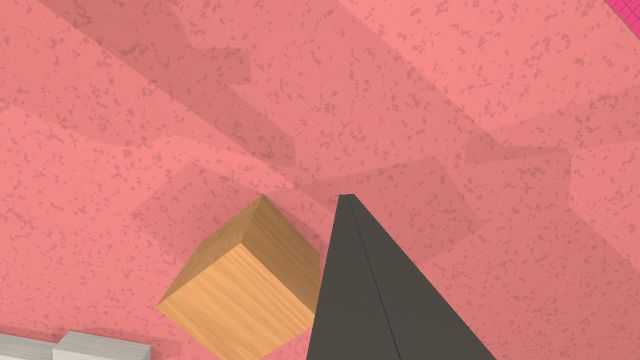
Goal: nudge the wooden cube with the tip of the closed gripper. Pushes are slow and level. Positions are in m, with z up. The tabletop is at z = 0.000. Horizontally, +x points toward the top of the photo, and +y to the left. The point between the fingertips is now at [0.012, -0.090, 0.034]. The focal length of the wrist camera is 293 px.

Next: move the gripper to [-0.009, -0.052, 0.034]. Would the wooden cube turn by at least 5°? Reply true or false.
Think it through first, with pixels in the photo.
The push goes from [346, 208] to [253, 253].
In the photo, it goes mostly left.
The center of mass is at [251, 276]. Projected to the push's height, it's at [246, 291].
The push's line passes above the center of mass.
Pushing left, above the center of mass, turns it counterclockwise.
Answer: true

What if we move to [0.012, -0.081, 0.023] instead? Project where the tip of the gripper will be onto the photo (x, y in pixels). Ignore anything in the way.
[321, 197]

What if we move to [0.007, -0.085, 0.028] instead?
[332, 213]

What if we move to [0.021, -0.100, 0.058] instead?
[384, 215]
